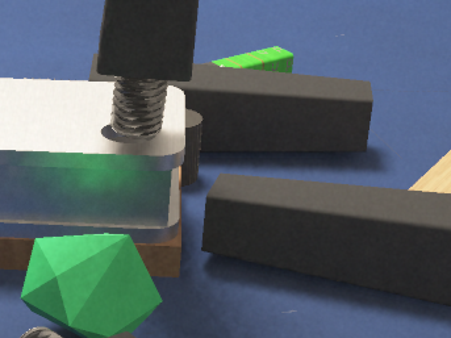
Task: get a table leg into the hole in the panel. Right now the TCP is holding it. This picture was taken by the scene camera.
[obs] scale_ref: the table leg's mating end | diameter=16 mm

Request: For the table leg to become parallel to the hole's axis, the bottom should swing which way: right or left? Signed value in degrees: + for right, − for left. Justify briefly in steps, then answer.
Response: Bottom at [135, 126]
30 mm back along its center line: [147, 35]
If it were straight, that would be at [142, 29]
The difference has a component of 5.6 px right
At about 3.47 px/mm, that's 5.6 / 3.47 = 1.6 mm
Its rear end leans asin(1.6 / 30) = 3° that way, so its bottom points left
So: 3

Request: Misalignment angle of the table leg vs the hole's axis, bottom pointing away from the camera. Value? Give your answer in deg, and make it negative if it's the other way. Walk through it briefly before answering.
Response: Bottom at [135, 126]
30 mm back along its center line: [147, 35]
If it were straight, that would be at [142, 29]
The difference has a component of 4.7 px closer to the camera
At about 1.19 px/mm, that's 4.7 / 1.19 = 3.9 mm
Its rear end leans asin(3.9 / 30) = 7° that way, so its bottom points farther from the camera
So: 7

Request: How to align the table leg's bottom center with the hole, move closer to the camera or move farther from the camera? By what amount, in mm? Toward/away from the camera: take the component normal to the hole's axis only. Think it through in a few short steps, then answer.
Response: Bottom at [135, 126], hole at [128, 132]
Gap along the axis ≈ 1.2 mm
Pushed straight in, it lands at [135, 130]
Its miss has a component of 2.5 px farther from the camera
Scale that way ≈ 1.3 px/mm
Offset = 2.5 / 1.3 = 1.9 mm
So: Closer, 1.9 mm

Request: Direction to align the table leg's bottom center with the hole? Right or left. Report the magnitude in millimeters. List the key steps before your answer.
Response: Bottom at [135, 126], hole at [128, 132]
Gap along the axis ≈ 1.2 mm
Pushed straight in, it lands at [135, 130]
Its miss has a component of 6.8 px right
Scale that way ≈ 3.35 px/mm
Offset = 6.8 / 3.35 = 2.0 mm
So: Left, 2.0 mm

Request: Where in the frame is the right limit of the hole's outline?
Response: [156, 133]

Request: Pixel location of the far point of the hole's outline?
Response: [129, 121]

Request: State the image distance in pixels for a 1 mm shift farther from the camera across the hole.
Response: 1.3

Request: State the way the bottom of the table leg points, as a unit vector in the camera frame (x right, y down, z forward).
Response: [-0.02, 0.75, 0.66]
